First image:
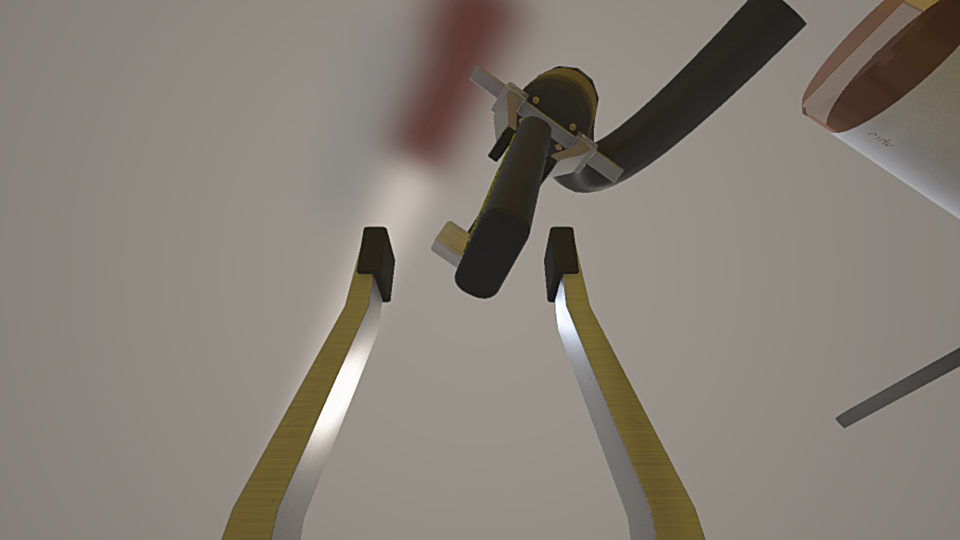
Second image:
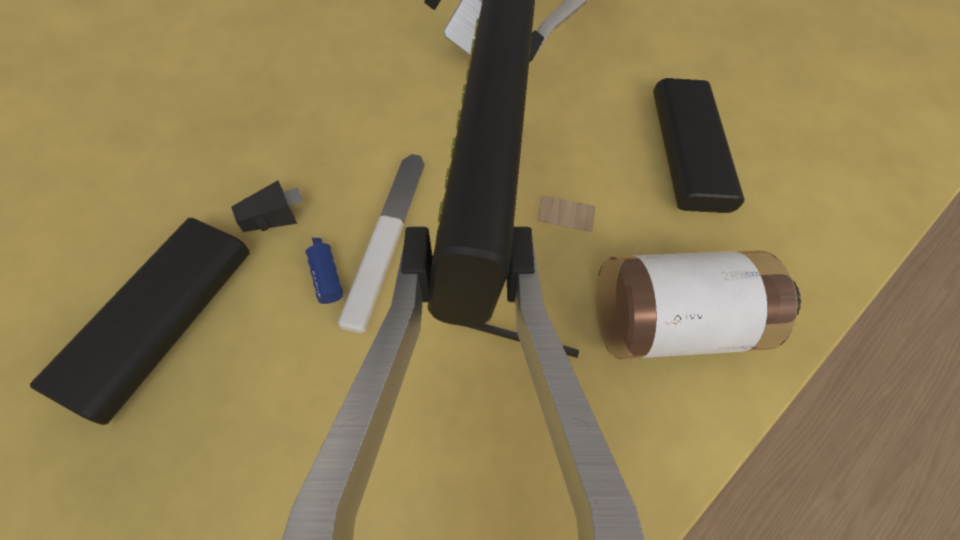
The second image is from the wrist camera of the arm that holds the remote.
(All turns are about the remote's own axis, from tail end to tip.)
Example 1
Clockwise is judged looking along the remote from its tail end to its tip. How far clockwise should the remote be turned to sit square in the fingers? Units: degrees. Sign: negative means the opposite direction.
-8

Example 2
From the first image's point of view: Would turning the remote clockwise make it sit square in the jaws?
yes

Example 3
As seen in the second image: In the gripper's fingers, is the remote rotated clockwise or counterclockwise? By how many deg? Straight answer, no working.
8° clockwise

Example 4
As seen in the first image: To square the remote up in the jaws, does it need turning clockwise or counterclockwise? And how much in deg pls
8° clockwise

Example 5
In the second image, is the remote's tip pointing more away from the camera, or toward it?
away
